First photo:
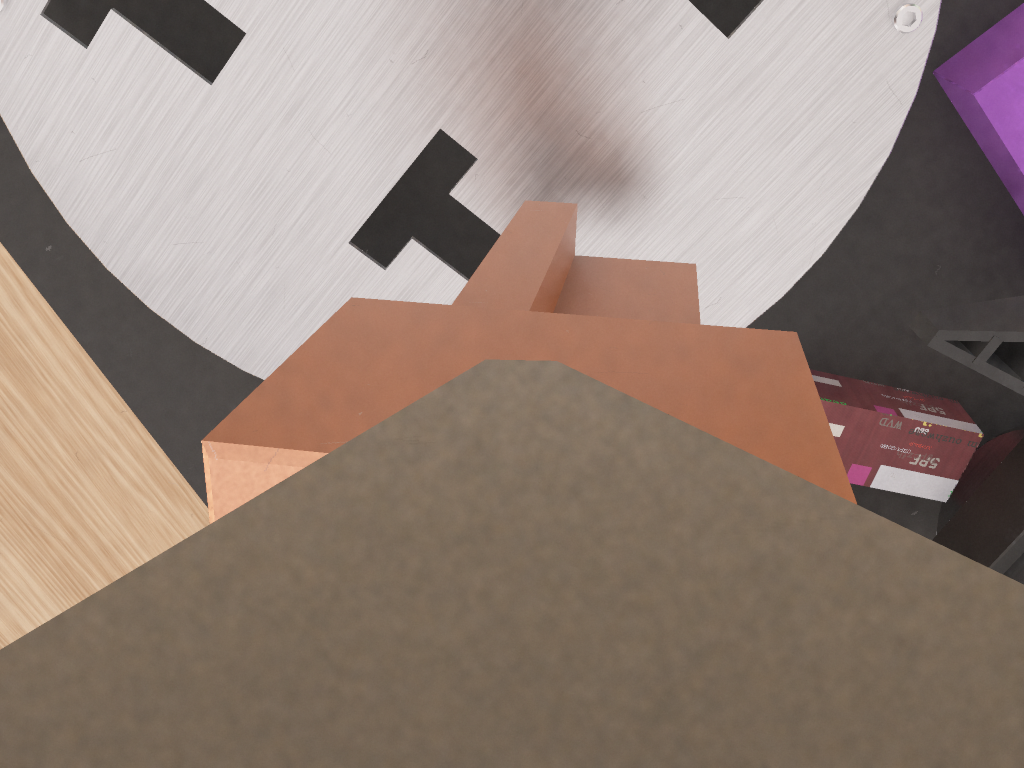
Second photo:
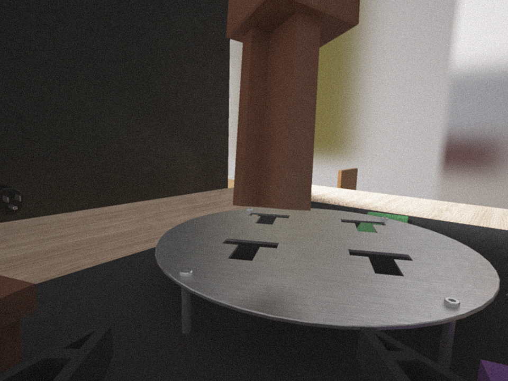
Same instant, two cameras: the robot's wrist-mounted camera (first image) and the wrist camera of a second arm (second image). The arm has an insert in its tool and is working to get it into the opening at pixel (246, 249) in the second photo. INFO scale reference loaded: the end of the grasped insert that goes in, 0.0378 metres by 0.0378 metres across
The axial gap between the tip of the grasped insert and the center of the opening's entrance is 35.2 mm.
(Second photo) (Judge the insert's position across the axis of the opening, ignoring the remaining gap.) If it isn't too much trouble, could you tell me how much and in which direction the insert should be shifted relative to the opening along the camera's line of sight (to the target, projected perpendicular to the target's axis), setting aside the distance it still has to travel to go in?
31 mm away from the camera
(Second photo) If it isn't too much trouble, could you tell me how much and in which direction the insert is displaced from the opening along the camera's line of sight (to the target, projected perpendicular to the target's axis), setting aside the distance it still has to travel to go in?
31 mm toward the camera
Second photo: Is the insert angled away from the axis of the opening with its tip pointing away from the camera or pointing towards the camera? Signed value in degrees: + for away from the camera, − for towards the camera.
-11
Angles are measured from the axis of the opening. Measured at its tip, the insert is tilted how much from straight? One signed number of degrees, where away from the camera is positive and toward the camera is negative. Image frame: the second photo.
-11°
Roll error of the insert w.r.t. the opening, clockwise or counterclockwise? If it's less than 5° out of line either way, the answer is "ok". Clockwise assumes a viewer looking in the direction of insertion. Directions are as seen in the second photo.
counterclockwise
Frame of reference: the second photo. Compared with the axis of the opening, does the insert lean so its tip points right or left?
left
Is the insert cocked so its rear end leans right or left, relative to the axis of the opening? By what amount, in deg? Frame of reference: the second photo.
right, 2°
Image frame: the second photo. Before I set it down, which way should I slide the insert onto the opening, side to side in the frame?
Left
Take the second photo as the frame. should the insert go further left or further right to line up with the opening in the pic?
further left
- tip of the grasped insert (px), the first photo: (606, 290)
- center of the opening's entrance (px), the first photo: (453, 234)
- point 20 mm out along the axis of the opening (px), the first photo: (448, 264)
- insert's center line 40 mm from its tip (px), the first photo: (592, 352)
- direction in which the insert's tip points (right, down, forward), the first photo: [0.15, -0.37, 0.92]
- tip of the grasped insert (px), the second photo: (278, 208)
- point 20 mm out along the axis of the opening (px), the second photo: (247, 220)
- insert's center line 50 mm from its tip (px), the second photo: (283, 118)
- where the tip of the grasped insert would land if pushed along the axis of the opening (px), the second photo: (275, 269)
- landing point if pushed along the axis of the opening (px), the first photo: (594, 234)
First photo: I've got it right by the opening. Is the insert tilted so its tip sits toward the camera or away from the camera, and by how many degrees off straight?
Tip away from the camera, 7°
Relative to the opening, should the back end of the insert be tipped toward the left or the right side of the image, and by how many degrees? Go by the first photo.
Toward the right side, 9 degrees
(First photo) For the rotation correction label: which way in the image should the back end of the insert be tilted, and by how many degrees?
Right, 9°
